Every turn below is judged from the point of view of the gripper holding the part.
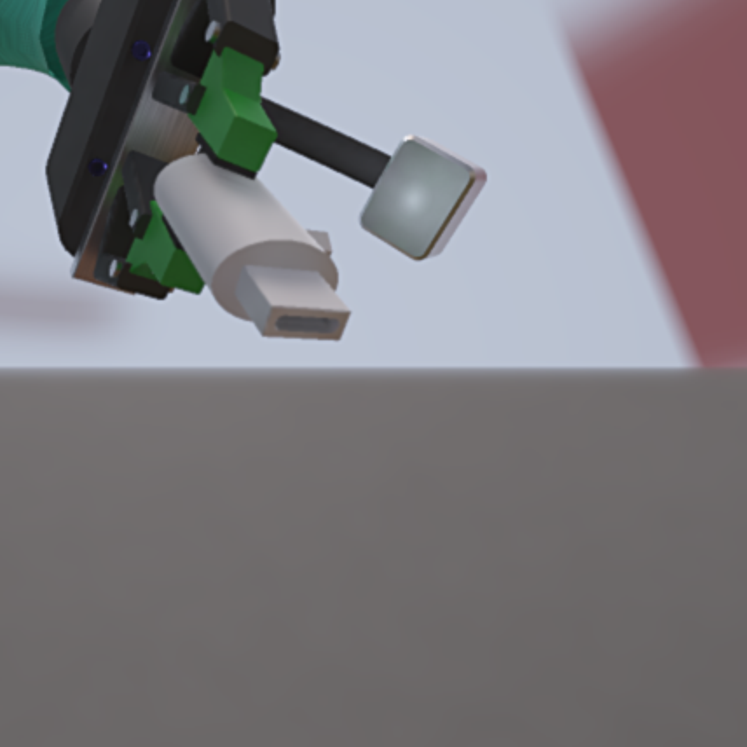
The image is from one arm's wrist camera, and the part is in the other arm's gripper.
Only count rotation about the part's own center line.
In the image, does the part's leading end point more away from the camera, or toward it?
Toward
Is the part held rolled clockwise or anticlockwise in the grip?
Clockwise
